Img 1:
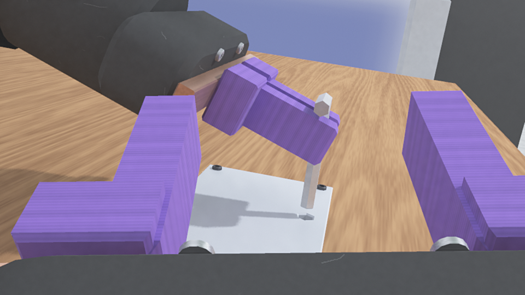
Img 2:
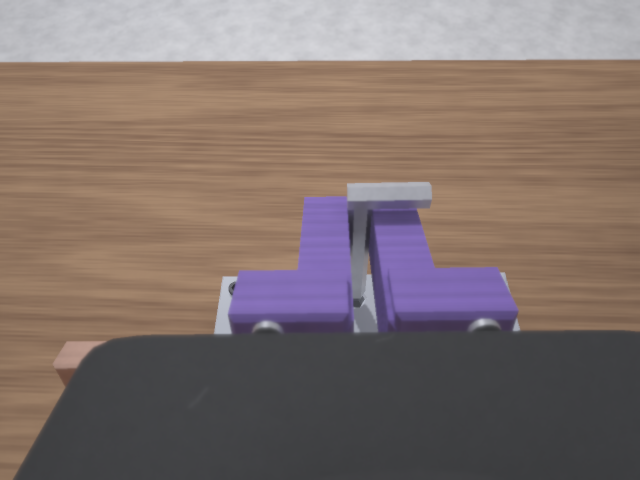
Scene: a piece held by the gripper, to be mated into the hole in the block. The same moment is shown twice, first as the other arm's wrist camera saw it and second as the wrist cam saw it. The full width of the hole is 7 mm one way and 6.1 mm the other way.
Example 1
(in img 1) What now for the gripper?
It's lined up and straight, so guide it straight in.

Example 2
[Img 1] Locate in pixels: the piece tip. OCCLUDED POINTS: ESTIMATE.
x=306, y=206

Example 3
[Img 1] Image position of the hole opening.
x=305, y=216

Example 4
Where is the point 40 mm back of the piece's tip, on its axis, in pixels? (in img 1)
x=322, y=115

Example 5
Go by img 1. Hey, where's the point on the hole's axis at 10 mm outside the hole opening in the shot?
x=309, y=194

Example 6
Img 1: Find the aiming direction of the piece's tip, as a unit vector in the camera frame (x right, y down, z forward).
[-0.13, 0.95, 0.28]

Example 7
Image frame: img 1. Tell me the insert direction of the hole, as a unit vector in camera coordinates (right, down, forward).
[-0.13, 0.95, 0.28]

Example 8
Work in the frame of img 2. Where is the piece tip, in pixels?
x=355, y=291

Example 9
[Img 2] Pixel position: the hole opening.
x=354, y=298

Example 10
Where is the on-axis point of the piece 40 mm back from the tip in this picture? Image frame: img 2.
x=359, y=212

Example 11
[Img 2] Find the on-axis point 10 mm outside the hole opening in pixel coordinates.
x=354, y=282

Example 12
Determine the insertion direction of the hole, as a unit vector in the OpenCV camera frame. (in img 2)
[0.03, 0.58, 0.82]

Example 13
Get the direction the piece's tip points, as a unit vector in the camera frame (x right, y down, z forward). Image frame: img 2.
[0.03, 0.58, 0.82]

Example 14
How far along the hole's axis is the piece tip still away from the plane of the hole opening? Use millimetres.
4.7 mm

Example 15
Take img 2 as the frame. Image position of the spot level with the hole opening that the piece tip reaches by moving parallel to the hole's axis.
x=354, y=298

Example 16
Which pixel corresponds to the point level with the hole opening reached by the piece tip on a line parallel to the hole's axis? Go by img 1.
x=305, y=216

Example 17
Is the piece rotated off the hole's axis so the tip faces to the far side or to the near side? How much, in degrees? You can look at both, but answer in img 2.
0°
